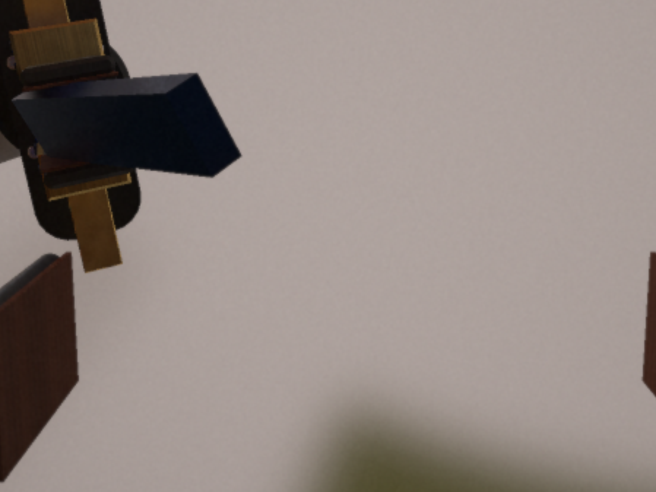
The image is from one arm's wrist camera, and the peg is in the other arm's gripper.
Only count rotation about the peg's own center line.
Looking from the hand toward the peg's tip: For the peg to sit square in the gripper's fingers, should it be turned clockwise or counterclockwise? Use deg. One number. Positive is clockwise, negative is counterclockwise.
-19
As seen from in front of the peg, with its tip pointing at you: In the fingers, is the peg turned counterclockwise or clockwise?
Counterclockwise
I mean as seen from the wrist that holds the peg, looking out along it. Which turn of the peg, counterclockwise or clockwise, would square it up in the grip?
Counterclockwise
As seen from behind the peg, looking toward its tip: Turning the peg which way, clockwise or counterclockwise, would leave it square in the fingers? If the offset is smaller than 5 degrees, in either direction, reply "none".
Counterclockwise
